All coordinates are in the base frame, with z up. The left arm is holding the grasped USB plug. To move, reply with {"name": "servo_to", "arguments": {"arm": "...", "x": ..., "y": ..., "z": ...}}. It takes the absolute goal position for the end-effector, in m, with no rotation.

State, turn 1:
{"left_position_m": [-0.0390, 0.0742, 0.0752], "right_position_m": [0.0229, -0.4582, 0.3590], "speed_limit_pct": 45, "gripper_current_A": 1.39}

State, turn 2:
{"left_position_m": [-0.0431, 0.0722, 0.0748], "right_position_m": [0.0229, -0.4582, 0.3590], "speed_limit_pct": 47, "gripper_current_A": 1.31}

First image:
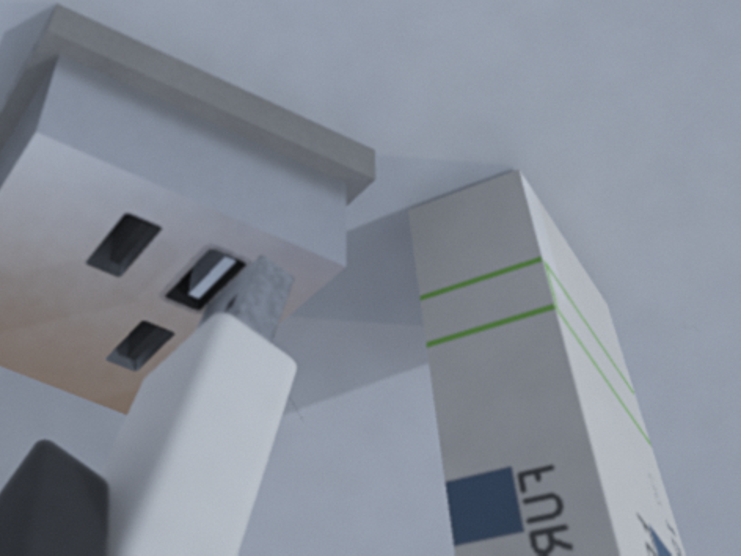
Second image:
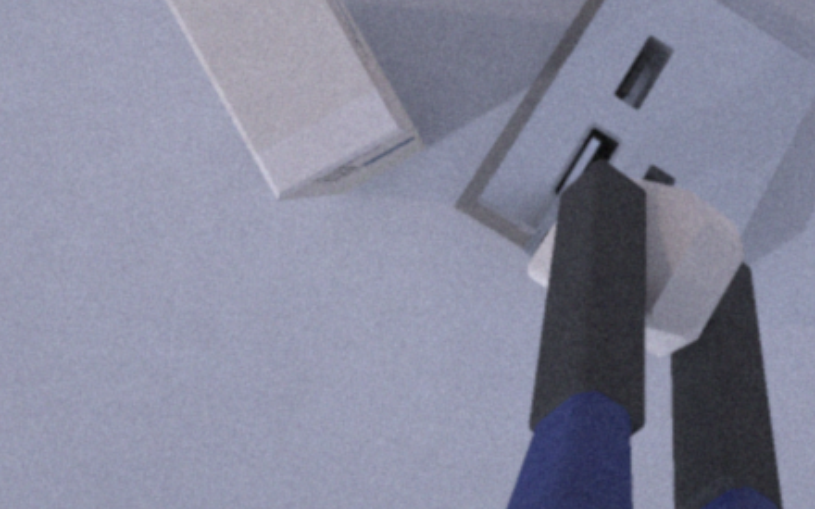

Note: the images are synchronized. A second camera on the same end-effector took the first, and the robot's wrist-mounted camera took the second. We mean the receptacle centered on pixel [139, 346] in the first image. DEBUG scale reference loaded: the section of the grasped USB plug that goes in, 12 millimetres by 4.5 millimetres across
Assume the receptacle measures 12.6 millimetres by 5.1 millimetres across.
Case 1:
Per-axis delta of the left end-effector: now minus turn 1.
[-0.0041, -0.0020, -0.0004]
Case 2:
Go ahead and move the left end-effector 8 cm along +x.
{"name": "servo_to", "arguments": {"arm": "left", "x": 0.0369, "y": 0.0722, "z": 0.0748}}
